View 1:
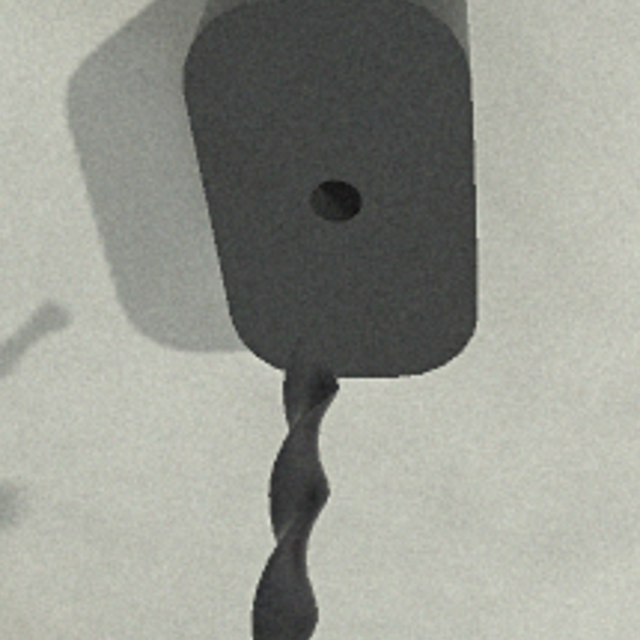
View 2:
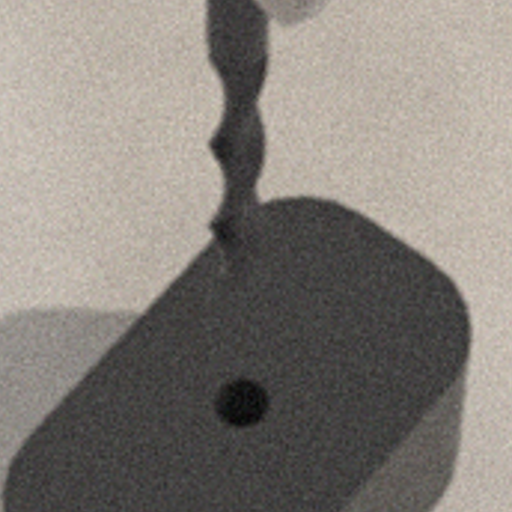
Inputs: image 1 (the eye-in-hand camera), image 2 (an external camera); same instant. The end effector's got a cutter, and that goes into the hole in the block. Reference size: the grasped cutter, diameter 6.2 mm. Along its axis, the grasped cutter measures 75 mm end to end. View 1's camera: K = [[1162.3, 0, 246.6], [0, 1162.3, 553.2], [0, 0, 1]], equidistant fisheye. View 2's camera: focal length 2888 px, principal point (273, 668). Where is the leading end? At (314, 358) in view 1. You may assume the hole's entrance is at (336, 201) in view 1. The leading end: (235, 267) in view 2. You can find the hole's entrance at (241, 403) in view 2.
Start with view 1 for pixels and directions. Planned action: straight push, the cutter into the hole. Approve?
Yes. It's lined up and straight, so slide it straight in.
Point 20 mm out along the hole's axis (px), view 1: (324, 296)
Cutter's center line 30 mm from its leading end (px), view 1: (290, 568)
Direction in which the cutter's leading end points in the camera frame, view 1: [0.11, -0.77, 0.63]
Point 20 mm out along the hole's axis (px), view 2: (238, 319)
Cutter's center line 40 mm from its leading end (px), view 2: (237, 51)
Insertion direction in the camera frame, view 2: [0.01, 0.39, 0.92]
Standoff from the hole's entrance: 30.9 mm
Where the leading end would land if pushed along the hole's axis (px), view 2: (239, 401)
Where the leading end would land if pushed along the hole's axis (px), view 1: (333, 201)
